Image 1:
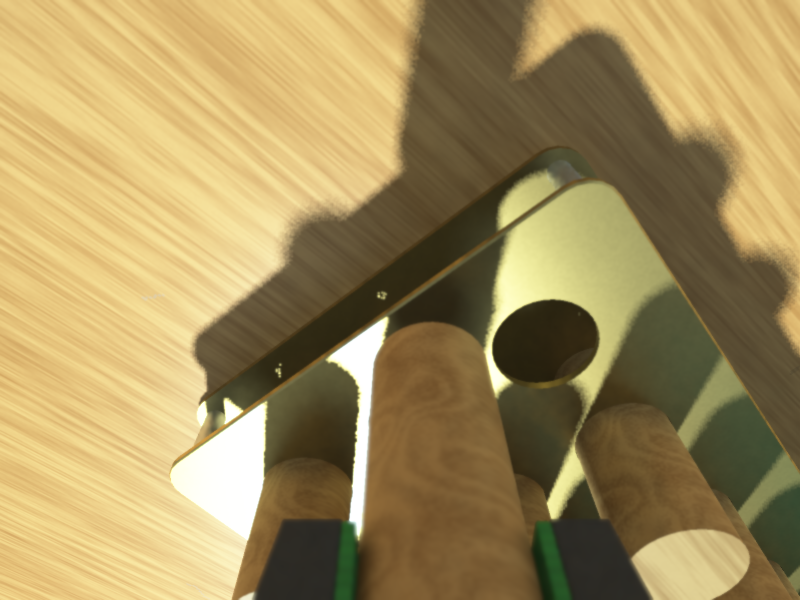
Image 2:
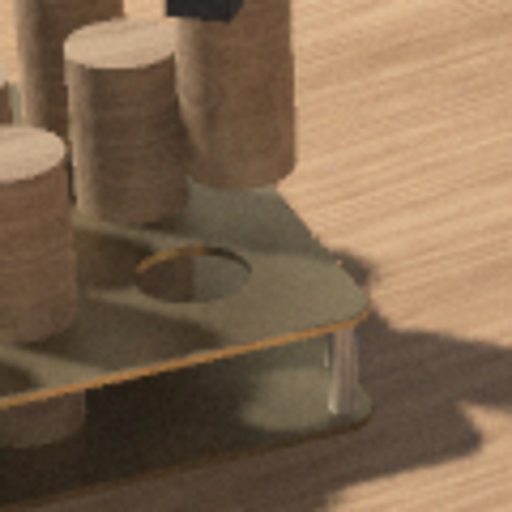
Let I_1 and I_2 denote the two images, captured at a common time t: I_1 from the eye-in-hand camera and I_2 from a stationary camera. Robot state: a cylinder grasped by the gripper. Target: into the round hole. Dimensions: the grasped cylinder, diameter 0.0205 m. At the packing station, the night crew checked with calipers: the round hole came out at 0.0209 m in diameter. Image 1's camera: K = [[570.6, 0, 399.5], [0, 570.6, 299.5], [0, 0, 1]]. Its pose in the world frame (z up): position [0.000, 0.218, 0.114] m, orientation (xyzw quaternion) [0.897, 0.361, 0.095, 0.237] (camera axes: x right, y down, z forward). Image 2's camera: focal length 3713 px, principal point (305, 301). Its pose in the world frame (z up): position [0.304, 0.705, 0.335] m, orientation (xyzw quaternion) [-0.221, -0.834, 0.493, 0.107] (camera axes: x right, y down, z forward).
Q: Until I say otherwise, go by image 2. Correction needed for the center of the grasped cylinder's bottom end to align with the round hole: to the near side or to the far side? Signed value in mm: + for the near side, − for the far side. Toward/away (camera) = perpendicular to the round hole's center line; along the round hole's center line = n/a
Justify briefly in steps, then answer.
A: Image 2: tip at (239, 163), round hole at (192, 274)
Image 1: tip at (430, 371), round hole at (545, 345)
Let g be the gap along the axis, d the offset away from image 2's camera, and s the offset to the right in image 2
s ≈ 9.5 mm
In image 2 it looks 19.2 mm out along the axis: 0.88 g + 0.48 d = 19.2
In image 1 it looks -20.2 mm across the axis (right is positive): -1.0 d + 0.07 s = -20.2
Solving: g = 10.4 mm, d = 20.9 mm
Answer: 20.9

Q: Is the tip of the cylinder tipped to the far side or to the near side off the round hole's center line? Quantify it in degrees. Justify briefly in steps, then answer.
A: Tip at (239, 163)
20 mm back along its center line: (234, 61)
If it were straight, that would be at (234, 61)
The difference has a component of 0.1 px to the near side
At about 2.48 px/mm, that's 0.1 / 2.48 = 0.0 mm
Its back end leans asin(0.0 / 20) = 0° that way
Answer: 0 degrees

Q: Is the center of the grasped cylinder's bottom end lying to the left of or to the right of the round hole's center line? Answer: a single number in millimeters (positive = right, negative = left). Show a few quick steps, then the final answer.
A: Tip at (239, 163), round hole at (192, 274)
Gap along the axis ≈ 10.4 mm
Pushed straight in, it lands at (242, 215)
Its miss has a component of 53.7 px right
Scale that way ≈ 5.67 px/mm
Offset = 53.7 / 5.67 = 9.5 mm
Answer: 9.5
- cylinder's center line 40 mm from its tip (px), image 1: (445, 579)
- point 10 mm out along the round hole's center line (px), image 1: (557, 377)
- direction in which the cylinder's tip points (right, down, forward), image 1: [0.00, -0.49, 0.87]
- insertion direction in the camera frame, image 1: [0.00, -0.49, 0.87]
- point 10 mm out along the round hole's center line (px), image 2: (189, 223)
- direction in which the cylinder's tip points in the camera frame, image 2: [0.03, 0.87, 0.49]
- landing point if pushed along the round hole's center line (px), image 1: (427, 339)

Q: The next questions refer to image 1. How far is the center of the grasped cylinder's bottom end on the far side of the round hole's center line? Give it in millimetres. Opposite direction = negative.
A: -7.5

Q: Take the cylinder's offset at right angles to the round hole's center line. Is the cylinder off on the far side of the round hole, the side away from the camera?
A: No
